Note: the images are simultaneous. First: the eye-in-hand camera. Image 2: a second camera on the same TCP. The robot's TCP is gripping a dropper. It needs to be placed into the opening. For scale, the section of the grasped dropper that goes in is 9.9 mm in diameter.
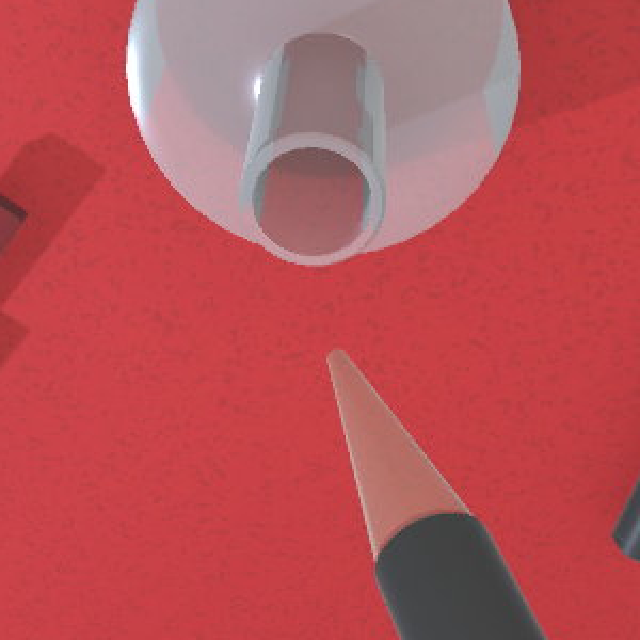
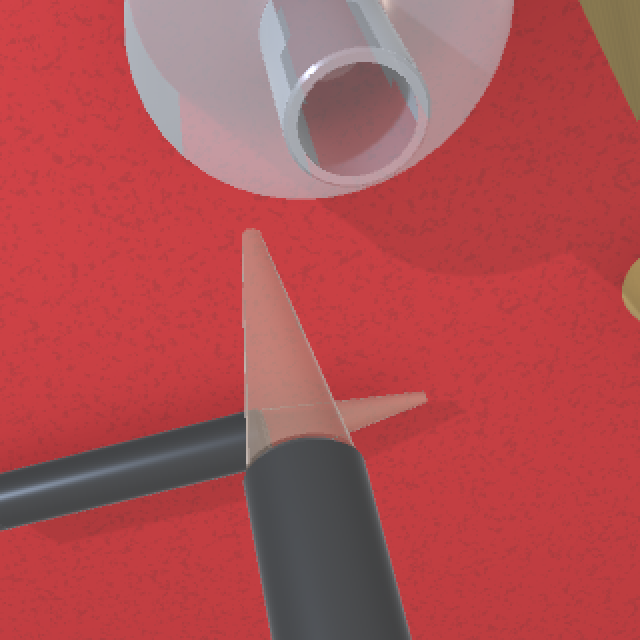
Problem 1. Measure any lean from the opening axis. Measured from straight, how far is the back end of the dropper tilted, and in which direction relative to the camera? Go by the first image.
3.1°, away from the camera
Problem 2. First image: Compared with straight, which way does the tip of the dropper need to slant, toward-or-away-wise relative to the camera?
Away from the camera
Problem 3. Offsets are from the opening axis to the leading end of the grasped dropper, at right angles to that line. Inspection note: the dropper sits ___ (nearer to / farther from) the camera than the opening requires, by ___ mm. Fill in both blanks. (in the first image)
Farther from, 14 mm
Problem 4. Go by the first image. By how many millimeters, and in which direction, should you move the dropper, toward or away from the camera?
14 mm toward the camera
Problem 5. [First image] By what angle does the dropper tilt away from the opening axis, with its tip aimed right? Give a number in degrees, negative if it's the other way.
-18.2
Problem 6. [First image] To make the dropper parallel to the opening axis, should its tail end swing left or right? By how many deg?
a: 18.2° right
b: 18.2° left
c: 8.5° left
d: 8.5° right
b
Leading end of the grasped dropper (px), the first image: (335, 356)
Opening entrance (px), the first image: (312, 203)
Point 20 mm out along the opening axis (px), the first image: (303, 304)
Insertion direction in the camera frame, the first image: [0.02, -0.58, 0.82]
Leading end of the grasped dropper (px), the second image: (250, 235)
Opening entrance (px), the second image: (357, 120)
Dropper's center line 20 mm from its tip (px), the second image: (284, 386)
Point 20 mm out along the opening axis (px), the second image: (392, 206)
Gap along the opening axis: 7 mm
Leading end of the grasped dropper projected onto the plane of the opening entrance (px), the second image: (246, 206)
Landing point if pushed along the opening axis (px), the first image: (337, 322)
